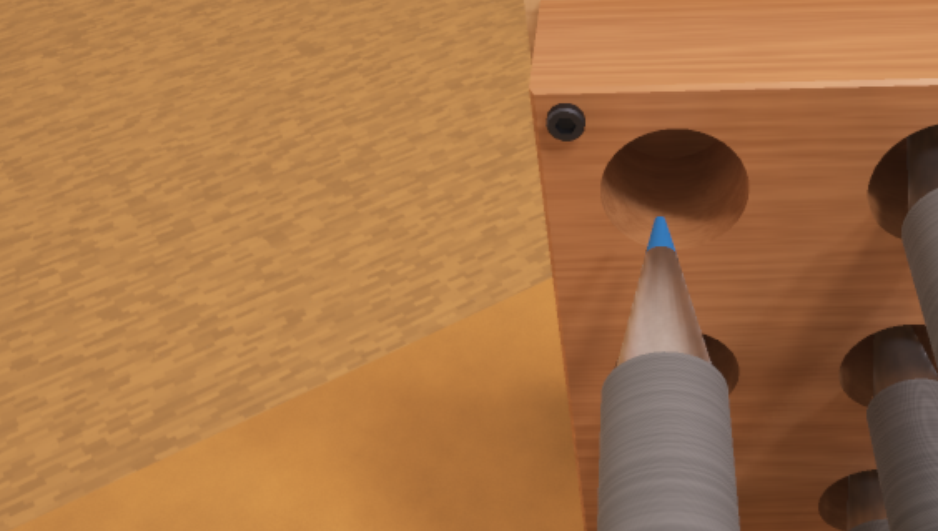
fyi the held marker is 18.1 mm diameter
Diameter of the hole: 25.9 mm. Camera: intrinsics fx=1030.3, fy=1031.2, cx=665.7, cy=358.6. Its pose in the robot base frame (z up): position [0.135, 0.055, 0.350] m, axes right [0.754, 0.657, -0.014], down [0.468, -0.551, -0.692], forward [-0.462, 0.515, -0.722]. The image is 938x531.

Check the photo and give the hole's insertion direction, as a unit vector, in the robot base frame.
[-0.67, 0.74, 0.00]
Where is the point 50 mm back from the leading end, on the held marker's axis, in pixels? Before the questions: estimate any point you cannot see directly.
(666, 454)
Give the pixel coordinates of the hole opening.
(674, 192)
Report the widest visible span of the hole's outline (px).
149 px
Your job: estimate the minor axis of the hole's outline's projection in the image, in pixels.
120 px
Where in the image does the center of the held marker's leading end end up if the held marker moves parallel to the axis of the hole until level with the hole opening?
(659, 192)
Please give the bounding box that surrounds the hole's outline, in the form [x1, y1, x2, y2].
[600, 129, 749, 249]
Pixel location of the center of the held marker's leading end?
(659, 220)
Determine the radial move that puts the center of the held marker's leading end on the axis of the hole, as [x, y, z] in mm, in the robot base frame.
[2.0, 1.8, 0.0]
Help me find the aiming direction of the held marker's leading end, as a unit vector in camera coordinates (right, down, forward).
[-0.02, -0.72, 0.69]
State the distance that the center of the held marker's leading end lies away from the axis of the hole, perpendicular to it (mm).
2.7 mm
